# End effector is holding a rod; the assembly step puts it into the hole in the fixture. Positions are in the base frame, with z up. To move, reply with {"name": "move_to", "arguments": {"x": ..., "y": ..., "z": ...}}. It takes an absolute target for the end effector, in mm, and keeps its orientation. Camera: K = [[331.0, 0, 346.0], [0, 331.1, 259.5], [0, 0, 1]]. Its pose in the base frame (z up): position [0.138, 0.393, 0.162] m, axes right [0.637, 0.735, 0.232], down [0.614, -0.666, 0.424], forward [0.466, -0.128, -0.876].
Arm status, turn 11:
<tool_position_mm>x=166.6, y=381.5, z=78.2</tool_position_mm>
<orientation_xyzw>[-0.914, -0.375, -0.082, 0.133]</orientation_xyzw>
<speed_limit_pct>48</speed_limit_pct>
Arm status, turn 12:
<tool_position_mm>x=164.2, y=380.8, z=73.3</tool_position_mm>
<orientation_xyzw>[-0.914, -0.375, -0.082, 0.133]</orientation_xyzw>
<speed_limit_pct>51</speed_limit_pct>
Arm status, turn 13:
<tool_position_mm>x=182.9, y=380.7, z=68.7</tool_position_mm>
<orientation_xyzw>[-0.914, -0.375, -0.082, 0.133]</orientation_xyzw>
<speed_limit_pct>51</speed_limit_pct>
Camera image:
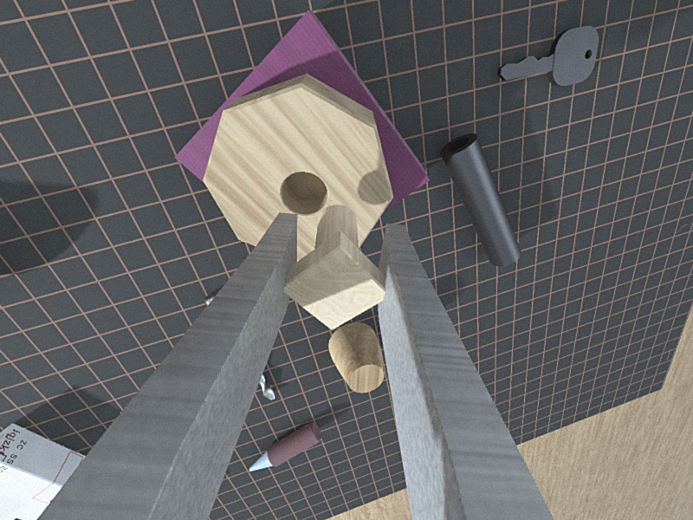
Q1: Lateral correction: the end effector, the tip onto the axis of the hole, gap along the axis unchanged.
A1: {"name": "move_to", "arguments": {"x": 171.5, "y": 373.8, "z": 66.6}}
